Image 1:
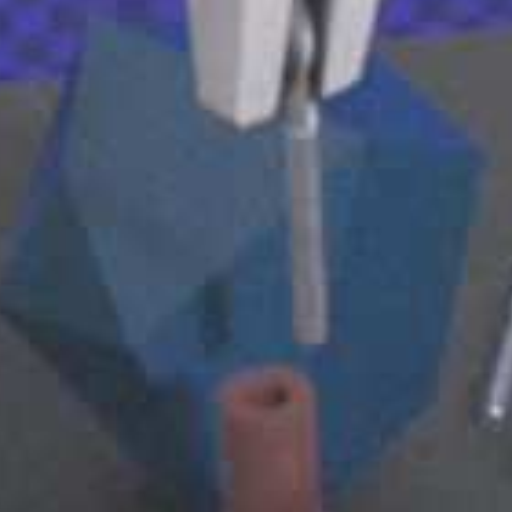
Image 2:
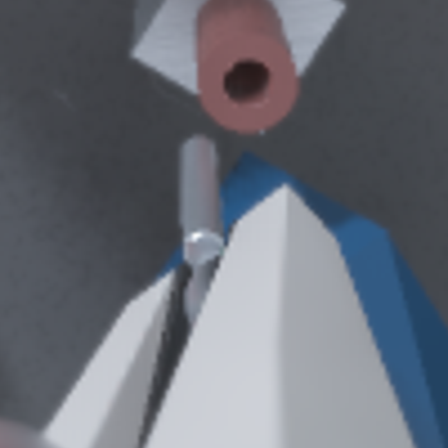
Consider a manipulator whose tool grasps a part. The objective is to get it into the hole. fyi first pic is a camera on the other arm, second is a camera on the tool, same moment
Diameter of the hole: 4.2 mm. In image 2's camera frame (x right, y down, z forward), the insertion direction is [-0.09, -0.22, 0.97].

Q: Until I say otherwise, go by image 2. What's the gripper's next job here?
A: Shift the part 5 mm right and 5 mm closer to the camera. Then slide it straight in.
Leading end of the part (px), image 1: (310, 337)
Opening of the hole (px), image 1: (266, 394)
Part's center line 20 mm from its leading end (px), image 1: (301, 157)
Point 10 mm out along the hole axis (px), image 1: (261, 304)
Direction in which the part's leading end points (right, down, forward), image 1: [0.03, 0.92, 0.39]
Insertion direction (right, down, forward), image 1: [0.03, 0.92, 0.39]
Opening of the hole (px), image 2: (248, 83)
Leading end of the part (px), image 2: (198, 152)
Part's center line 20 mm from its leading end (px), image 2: (203, 235)
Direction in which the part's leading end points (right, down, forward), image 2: [-0.09, -0.22, 0.97]
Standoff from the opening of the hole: 2 mm
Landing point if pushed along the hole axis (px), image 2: (197, 144)
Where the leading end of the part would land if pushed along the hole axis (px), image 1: (311, 356)
